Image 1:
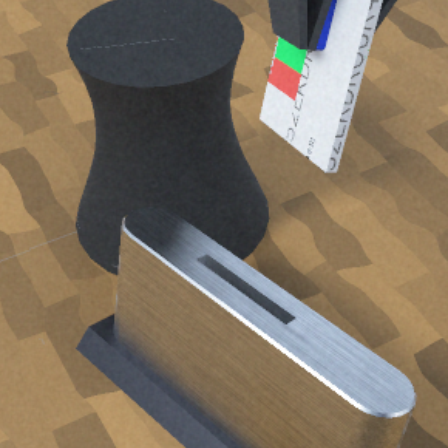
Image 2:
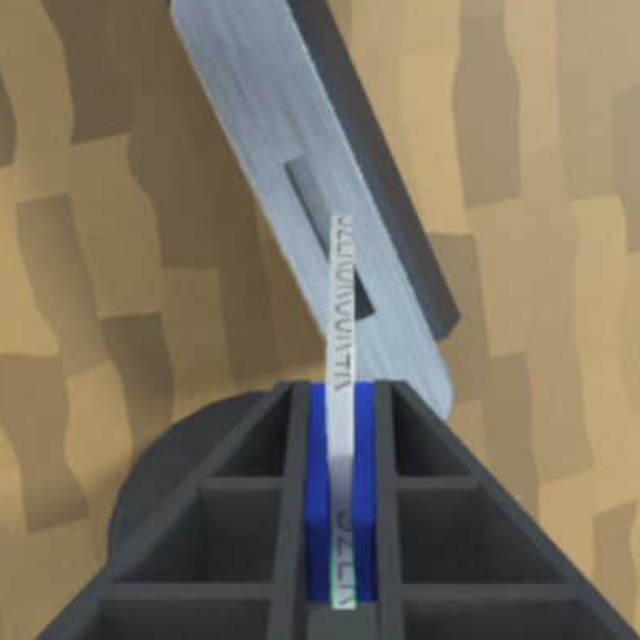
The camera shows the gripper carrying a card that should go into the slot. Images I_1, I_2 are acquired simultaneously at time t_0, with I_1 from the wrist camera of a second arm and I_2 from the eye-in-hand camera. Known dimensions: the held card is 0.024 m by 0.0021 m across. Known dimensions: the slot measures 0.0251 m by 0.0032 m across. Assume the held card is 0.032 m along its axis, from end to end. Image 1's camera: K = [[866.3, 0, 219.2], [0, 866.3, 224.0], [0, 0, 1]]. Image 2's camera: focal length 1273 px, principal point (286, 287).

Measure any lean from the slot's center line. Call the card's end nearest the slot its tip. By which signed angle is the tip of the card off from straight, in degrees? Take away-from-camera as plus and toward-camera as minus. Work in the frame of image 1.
-10°

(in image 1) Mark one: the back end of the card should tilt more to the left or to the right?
left

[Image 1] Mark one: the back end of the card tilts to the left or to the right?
right

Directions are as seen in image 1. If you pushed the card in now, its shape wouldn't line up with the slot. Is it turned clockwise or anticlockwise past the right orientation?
It's turned clockwise past it.

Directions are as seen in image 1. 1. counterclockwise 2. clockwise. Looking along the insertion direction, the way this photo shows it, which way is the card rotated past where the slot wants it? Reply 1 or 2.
2

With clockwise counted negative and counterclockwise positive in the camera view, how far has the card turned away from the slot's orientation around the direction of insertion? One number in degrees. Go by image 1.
-21°

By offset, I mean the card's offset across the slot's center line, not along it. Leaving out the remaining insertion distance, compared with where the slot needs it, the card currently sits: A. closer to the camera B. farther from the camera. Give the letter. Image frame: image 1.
A

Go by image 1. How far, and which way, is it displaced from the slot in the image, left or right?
4.2 mm right

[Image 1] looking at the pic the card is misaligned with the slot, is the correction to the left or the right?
to the left
